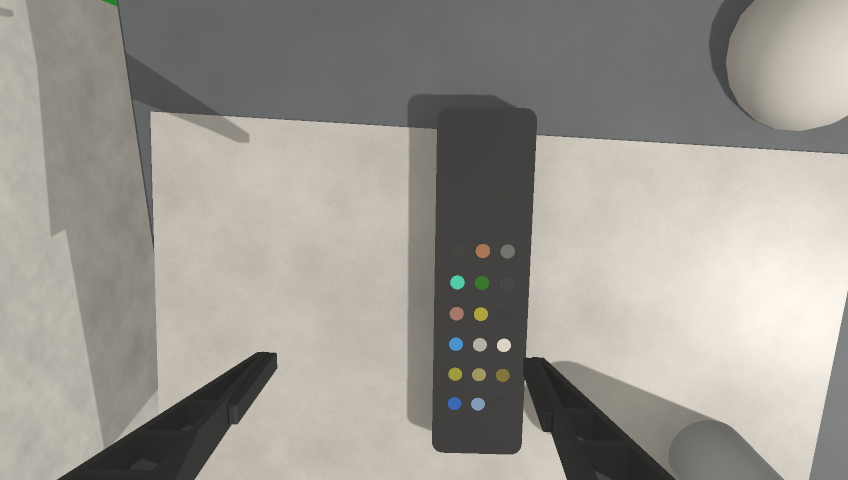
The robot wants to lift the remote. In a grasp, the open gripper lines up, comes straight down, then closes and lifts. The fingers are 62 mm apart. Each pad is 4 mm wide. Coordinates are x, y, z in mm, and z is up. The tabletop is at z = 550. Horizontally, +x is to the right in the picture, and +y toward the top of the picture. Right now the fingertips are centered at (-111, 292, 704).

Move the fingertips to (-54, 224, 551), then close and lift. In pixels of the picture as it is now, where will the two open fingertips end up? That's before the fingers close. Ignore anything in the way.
(468, 369) and (584, 371)

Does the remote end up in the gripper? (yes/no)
no

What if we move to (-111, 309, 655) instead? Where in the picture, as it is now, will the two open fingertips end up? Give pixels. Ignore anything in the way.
(317, 252) and (503, 255)

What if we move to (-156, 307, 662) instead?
(172, 263) and (362, 266)
